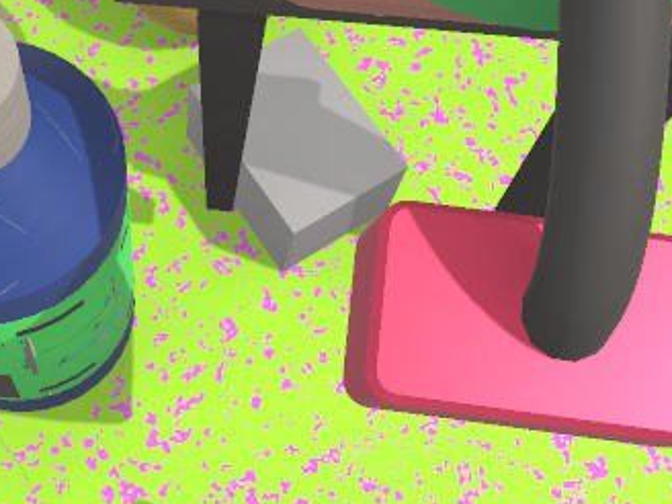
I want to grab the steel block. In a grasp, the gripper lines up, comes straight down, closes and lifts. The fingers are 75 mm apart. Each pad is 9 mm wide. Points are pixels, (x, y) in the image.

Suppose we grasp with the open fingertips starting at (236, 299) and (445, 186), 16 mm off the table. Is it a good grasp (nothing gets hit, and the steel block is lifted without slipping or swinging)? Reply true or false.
false
